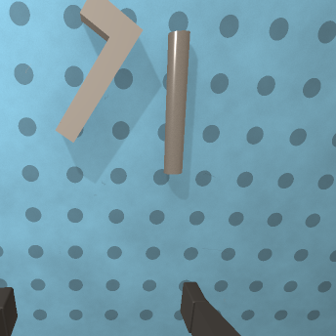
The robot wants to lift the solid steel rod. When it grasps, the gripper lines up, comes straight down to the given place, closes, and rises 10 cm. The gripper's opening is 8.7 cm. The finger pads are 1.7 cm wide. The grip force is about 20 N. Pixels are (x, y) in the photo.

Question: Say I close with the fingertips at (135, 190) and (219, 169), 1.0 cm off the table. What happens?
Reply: A finger catches its edge, and pushes it aside.
